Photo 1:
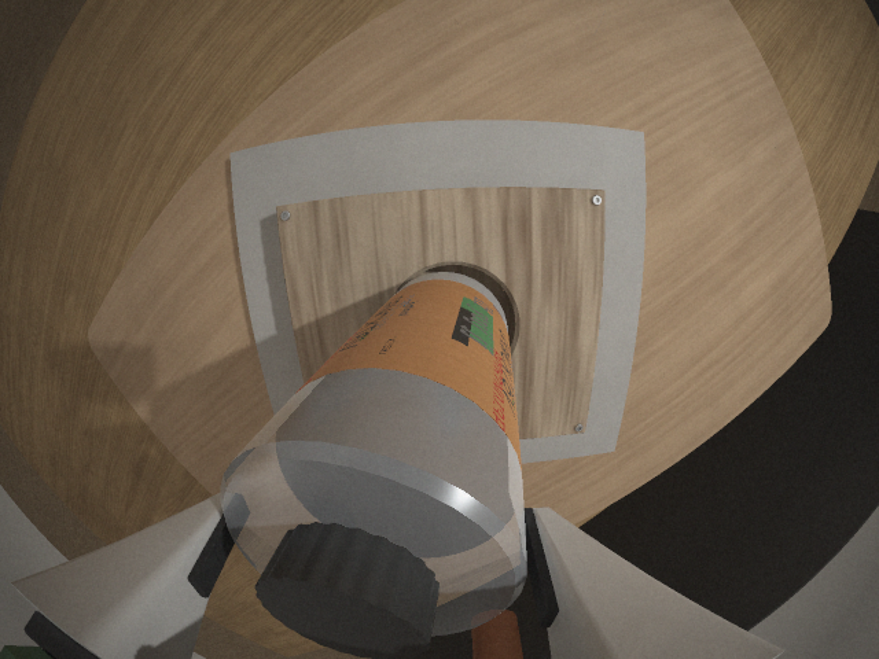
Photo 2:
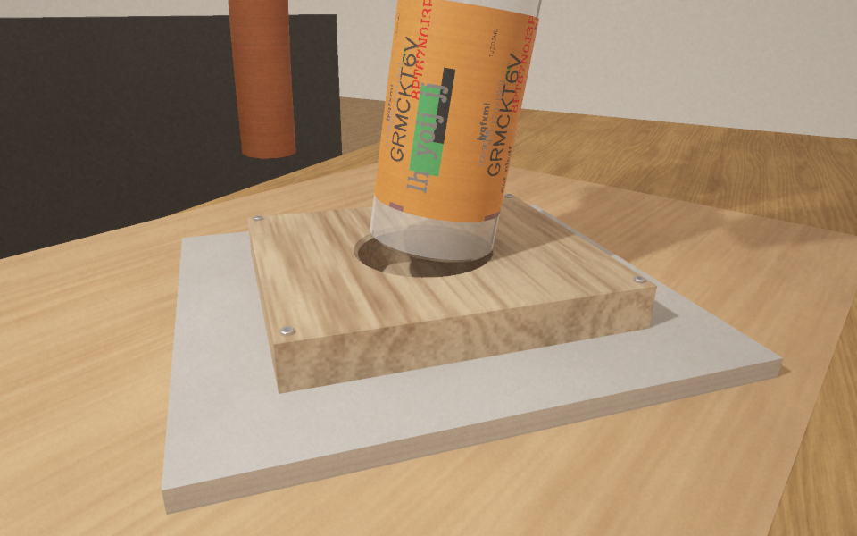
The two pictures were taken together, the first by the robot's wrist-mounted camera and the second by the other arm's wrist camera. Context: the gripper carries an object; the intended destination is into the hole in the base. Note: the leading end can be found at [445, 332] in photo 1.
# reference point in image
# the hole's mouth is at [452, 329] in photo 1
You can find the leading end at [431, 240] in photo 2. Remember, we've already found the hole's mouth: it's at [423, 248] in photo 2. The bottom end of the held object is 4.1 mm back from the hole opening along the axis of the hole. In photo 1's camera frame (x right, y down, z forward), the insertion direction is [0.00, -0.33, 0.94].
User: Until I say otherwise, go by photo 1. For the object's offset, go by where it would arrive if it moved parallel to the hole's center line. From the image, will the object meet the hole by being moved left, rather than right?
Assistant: No

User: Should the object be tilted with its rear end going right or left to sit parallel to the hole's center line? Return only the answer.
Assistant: right

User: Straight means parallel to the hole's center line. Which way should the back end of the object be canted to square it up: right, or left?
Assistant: It should be canted right.

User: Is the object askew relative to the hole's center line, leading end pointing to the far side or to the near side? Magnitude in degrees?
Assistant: far side, 1°

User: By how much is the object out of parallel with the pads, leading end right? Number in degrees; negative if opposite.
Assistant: 8

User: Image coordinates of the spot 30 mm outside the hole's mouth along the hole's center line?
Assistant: [455, 352]

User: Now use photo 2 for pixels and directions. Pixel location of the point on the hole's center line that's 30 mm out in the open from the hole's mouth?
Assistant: [424, 190]

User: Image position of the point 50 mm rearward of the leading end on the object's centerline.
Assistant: [447, 139]

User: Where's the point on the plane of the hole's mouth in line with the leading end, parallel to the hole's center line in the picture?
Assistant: [430, 247]

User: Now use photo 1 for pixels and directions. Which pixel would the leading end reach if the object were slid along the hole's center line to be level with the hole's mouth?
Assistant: [445, 329]

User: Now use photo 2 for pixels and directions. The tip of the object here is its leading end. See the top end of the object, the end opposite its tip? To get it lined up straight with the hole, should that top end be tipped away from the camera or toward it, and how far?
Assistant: Toward the camera, 2 degrees.

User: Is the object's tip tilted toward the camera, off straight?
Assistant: Yes.
